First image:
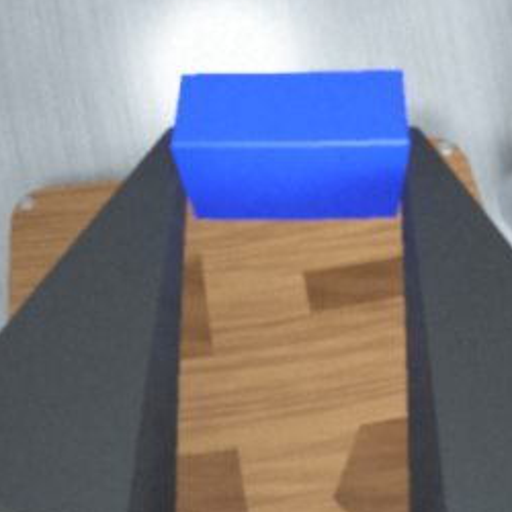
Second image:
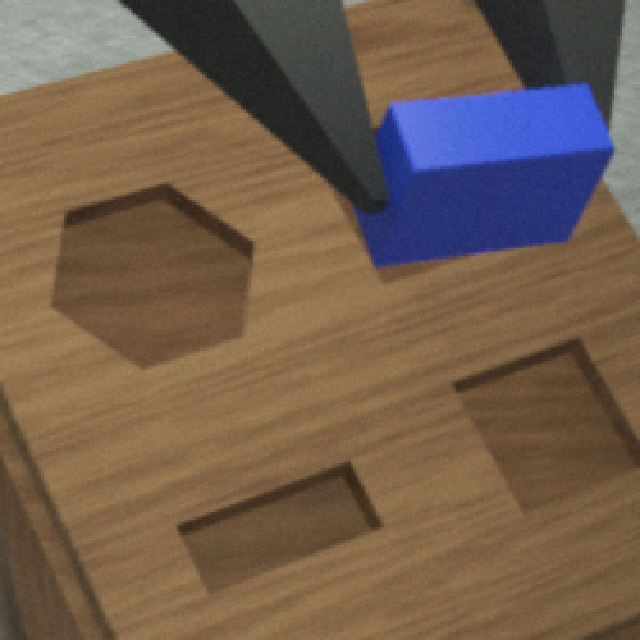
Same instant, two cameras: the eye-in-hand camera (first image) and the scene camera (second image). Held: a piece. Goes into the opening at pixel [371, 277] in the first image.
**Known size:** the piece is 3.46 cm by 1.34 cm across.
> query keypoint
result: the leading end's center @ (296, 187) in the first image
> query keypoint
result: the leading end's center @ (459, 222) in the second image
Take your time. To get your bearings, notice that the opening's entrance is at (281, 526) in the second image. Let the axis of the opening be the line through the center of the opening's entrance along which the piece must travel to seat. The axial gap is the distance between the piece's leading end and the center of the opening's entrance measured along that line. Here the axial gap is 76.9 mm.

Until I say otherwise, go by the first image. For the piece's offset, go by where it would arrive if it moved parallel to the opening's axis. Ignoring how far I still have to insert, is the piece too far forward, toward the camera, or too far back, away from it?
It's too far forward.

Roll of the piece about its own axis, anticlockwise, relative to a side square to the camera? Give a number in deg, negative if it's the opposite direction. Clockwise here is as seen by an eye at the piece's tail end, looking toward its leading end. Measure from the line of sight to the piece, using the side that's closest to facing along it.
-5

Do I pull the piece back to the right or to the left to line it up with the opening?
right

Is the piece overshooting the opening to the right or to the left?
left

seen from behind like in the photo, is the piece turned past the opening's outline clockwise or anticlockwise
clockwise

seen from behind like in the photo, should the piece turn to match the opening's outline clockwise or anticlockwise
anticlockwise

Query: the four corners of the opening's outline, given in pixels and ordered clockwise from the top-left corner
(301, 264), (429, 241), (442, 288), (310, 313)

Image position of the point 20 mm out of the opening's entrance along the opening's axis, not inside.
(377, 247)

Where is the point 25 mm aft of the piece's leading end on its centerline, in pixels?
(290, 111)

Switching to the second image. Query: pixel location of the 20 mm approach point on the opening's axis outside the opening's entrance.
(303, 476)

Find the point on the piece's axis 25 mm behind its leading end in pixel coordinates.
(501, 132)

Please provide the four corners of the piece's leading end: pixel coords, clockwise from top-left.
(353, 203), (539, 180), (563, 241), (375, 266)

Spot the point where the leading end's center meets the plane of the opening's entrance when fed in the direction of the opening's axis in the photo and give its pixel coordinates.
(358, 441)

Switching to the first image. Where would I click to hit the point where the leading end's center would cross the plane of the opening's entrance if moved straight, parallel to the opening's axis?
(300, 326)
